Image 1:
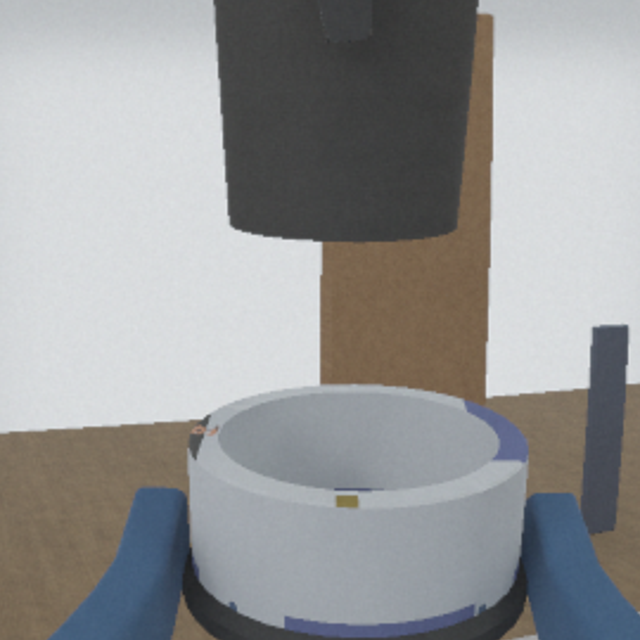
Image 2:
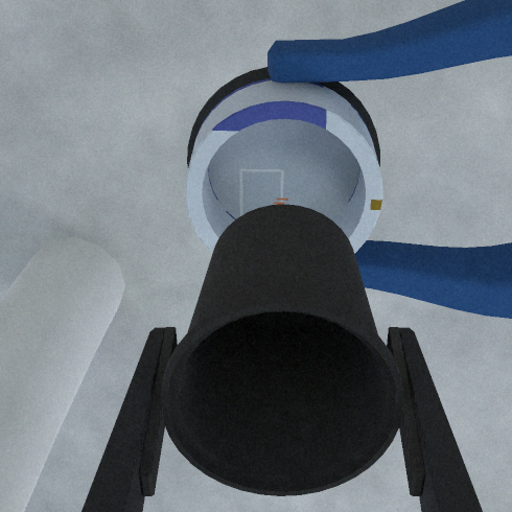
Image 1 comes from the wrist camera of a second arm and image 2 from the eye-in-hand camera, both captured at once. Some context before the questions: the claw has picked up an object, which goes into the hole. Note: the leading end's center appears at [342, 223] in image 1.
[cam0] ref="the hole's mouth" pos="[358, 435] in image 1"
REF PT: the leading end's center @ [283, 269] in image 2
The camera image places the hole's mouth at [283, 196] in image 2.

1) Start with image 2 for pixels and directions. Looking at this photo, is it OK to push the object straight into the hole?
Yes. It's lined up and straight, so push it straight in.
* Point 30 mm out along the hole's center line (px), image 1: [363, 209]
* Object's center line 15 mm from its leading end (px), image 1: [344, 103]
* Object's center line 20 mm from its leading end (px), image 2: [282, 327]
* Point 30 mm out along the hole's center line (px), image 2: [284, 262]
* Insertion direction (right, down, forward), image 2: [0.00, -0.46, 0.89]
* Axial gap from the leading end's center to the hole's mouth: 28 mm
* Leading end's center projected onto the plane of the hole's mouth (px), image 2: [283, 206]
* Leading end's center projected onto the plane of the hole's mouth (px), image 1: [339, 434]
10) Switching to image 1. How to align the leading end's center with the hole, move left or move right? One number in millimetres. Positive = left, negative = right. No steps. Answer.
-3
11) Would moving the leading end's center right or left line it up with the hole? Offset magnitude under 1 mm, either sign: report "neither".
Right
